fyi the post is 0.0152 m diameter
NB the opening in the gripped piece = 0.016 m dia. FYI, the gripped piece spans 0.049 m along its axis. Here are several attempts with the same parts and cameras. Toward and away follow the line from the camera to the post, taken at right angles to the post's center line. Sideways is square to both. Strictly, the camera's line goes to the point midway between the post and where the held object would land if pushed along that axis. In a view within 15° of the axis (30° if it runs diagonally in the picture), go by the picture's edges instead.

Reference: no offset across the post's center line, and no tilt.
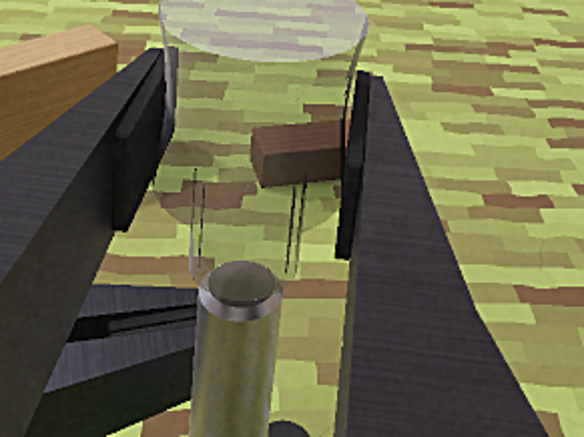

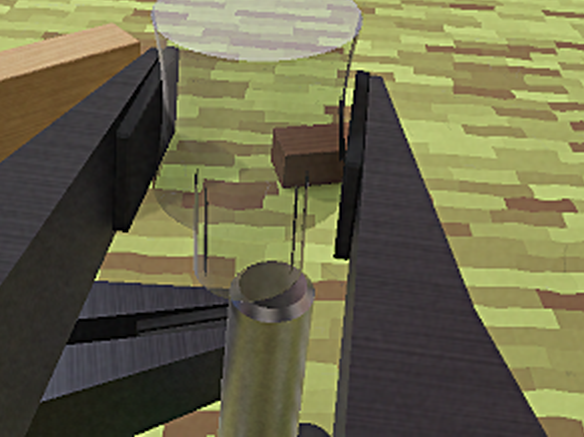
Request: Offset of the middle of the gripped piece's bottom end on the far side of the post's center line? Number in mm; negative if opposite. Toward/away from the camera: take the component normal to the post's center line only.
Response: 2
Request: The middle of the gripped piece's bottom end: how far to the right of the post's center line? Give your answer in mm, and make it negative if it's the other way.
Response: -5
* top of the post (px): (273, 283)

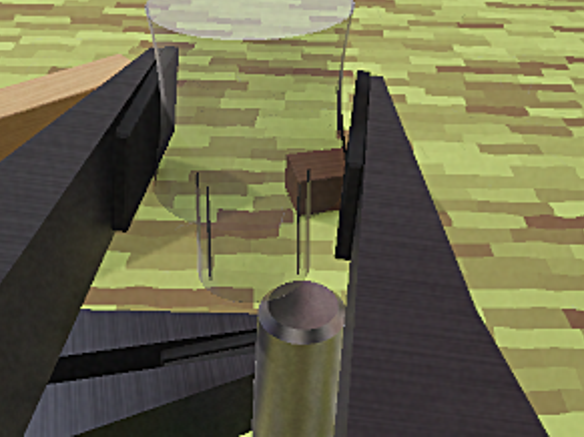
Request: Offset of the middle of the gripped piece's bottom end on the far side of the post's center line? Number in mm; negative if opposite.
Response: 6
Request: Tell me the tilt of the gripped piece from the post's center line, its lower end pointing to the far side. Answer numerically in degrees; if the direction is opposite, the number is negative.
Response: -3
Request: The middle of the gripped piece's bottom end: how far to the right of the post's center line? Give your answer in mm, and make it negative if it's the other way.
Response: -9
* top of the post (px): (303, 304)

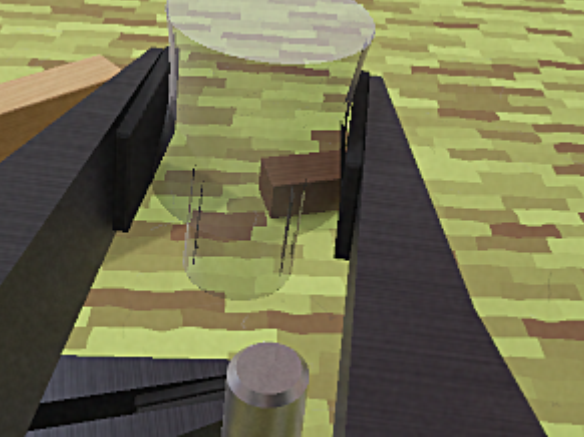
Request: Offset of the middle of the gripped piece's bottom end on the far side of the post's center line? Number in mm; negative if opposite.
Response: 3
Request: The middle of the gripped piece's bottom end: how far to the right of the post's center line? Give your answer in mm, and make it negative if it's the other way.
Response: -7
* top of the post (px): (269, 367)

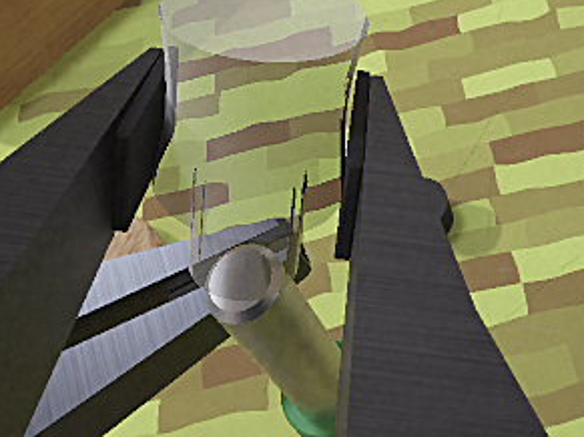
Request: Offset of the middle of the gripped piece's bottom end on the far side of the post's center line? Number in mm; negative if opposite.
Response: -2
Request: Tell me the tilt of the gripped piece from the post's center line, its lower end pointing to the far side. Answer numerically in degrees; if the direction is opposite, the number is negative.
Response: -8
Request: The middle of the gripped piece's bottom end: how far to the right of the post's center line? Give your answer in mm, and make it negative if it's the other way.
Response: 2
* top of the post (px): (240, 279)

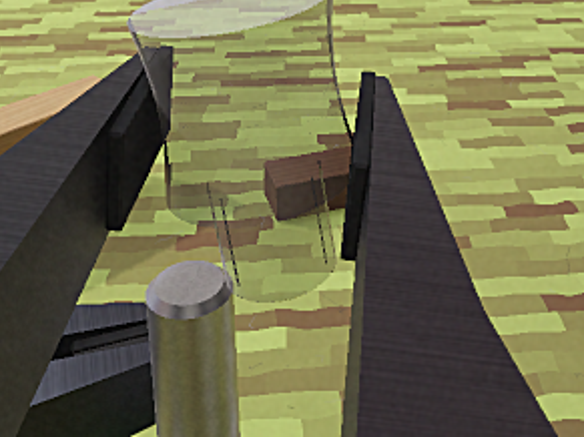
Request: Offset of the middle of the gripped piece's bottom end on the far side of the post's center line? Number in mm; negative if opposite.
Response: -3
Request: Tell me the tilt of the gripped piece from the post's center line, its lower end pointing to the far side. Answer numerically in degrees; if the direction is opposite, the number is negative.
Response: -5
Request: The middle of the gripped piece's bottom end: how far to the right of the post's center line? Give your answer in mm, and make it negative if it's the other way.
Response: 16
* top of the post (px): (189, 281)

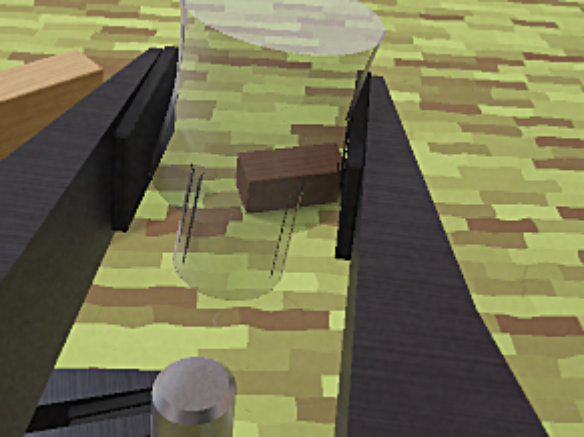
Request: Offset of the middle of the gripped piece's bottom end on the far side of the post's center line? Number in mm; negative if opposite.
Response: 3
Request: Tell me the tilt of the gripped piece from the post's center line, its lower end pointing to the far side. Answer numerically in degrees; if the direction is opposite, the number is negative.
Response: -4
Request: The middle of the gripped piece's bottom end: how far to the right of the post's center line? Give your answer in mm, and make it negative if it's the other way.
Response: 4
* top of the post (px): (195, 382)

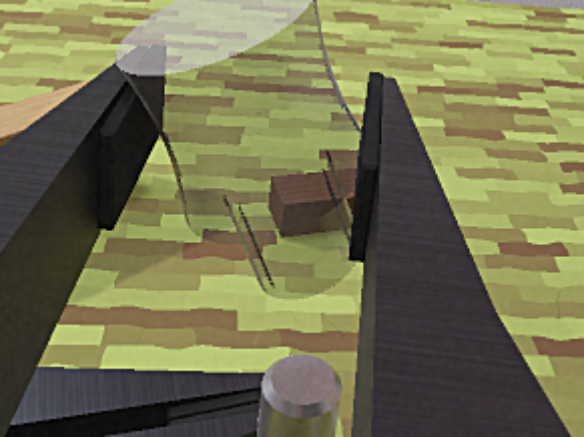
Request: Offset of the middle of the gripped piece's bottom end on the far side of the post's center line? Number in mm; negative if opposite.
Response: -1
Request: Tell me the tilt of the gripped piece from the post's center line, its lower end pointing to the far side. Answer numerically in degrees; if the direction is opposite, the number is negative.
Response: 2
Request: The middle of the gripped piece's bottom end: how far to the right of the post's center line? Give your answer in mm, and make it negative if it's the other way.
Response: -1
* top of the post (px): (303, 378)
